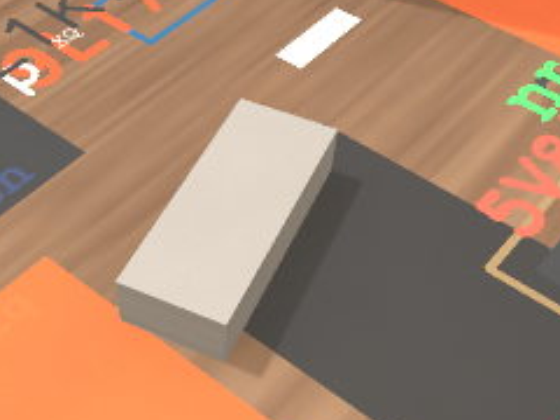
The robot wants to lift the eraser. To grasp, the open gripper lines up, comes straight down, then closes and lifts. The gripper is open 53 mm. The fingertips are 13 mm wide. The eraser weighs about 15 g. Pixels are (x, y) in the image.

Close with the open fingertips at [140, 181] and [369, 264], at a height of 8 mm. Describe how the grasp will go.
It's held firmly, and lifts cleanly.
